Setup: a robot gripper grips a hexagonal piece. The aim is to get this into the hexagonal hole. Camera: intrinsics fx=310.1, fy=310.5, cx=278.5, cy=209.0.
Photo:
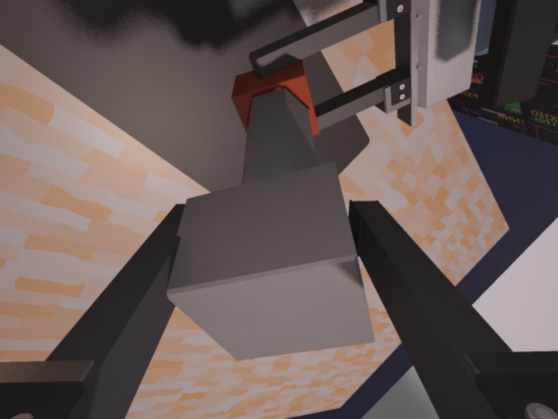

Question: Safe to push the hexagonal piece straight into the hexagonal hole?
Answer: Yes. It's lined up and straight, so push it straight in.
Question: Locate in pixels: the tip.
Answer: (277, 118)
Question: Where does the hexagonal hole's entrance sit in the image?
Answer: (277, 116)
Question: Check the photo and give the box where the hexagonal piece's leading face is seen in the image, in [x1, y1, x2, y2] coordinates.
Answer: [248, 89, 307, 143]
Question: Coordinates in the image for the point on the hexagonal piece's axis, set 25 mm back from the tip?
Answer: (277, 139)
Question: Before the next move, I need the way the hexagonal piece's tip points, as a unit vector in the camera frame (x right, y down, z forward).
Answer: [-0.02, -0.71, 0.71]
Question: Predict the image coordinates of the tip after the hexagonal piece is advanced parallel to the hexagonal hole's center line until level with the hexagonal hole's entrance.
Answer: (277, 116)
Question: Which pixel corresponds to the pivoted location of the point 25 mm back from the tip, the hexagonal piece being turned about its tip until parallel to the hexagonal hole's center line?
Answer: (277, 139)
